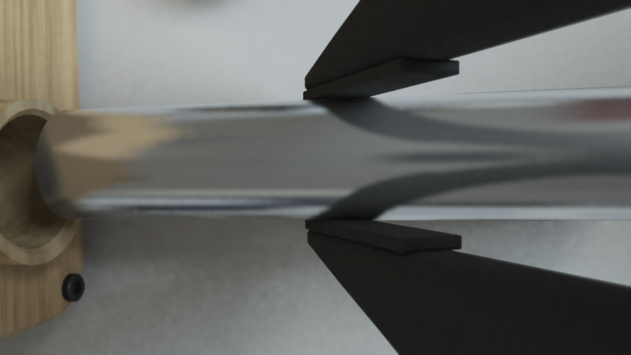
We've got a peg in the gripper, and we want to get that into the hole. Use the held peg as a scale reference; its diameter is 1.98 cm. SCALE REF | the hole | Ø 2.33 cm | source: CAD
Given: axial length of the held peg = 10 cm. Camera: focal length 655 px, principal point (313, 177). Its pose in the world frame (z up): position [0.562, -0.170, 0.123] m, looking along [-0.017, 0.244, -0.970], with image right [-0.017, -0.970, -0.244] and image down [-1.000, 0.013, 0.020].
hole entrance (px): (38, 181)
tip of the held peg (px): (71, 164)
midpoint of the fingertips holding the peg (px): (325, 160)
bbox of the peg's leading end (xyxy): [35, 110, 101, 219]
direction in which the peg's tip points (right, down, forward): [-0.97, 0.01, 0.24]
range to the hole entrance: 12.3 cm
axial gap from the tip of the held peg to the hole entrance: 2.2 mm
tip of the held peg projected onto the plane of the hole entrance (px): (60, 164)
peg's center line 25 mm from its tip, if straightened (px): (198, 162)
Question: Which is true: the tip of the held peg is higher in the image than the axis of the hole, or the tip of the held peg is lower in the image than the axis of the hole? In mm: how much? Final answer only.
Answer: 2.9 mm higher
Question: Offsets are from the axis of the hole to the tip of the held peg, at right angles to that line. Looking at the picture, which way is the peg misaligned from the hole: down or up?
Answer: Up
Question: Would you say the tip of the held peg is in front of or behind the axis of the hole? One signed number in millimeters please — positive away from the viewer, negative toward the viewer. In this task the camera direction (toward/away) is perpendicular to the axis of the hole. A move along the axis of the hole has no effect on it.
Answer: 6.3
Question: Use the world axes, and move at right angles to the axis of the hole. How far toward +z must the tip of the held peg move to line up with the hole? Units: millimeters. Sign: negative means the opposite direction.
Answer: 6.3
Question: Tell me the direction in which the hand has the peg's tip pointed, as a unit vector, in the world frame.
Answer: [0.00, 1.00, 0.00]
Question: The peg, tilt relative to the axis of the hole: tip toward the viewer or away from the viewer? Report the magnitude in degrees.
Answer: 0°
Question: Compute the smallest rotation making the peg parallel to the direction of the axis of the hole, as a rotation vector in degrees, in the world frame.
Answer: [0, 0, 0]
